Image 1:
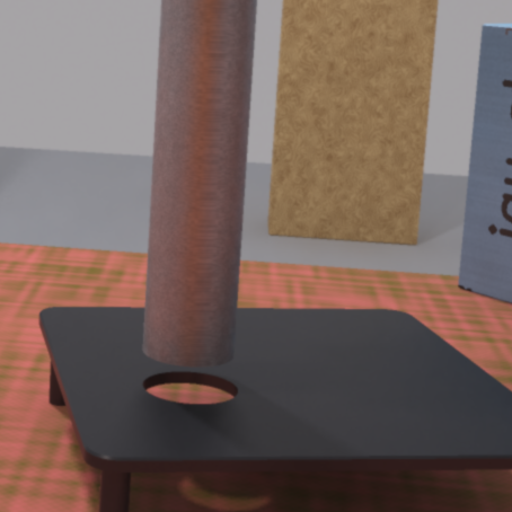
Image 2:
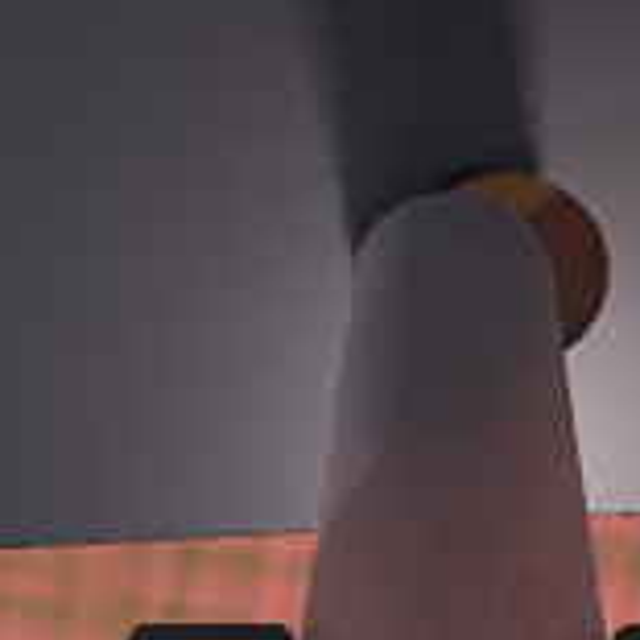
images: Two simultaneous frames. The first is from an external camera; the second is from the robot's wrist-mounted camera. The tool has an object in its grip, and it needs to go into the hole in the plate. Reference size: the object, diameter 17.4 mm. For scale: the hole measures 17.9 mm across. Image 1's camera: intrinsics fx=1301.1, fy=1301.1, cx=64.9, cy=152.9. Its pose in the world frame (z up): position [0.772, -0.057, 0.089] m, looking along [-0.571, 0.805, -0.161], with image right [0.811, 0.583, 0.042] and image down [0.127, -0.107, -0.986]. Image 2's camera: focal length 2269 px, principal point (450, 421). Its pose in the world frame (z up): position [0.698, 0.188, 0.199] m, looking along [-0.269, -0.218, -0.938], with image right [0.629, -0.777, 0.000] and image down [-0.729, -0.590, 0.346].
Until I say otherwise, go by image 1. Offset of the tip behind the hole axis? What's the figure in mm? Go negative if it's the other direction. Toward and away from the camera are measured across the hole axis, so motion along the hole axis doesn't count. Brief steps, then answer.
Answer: Image 1: tip at (188, 352), hole at (190, 387)
Image 2: tip at (452, 290), hole at (507, 273)
Let g be the gap along the axis, d the offset away from image 1's camera, and s the offset to the right in image 1
s ≈ -0.8 mm
In image 1 it looks 6.5 mm out along the axis: 0.94 g + 0.33 d = 6.5
In image 2 it looks -4.8 mm across the axis (right is positive): -0.97 d + 0.26 s = -4.8
Solving: g = 5.3 mm, d = 4.7 mm
Answer: 4.7

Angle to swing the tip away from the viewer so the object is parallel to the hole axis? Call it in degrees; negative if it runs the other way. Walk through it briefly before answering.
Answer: Tip at (188, 352)
50 mm back along its center line: (203, 91)
If it were straight, that would be at (203, 91)
The difference has a component of 0.0 px toward the viewer
At about 0.59 px/mm, that's 0.0 / 0.59 = 0.0 mm
Its rear end leans asin(0.0 / 50) = 0° that way
Answer: 0

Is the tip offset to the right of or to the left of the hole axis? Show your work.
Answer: Tip at (188, 352), hole at (190, 387)
Gap along the axis ≈ 5.2 mm
Pushed straight in, it lands at (186, 378)
Its miss has a component of 4.1 px to the left
Scale that way ≈ 5.31 px/mm
Offset = 4.1 / 5.31 = 0.8 mm
Answer: Left
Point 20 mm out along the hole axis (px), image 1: (196, 283)
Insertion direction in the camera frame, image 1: [-0.04, 0.99, 0.16]
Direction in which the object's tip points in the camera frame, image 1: [-0.04, 0.99, 0.16]
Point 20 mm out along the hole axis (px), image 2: (513, 344)
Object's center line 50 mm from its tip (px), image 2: (453, 515)
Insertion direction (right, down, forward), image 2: [0.00, -0.35, 0.94]
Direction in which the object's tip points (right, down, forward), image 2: [0.00, -0.35, 0.94]
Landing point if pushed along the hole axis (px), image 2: (452, 272)
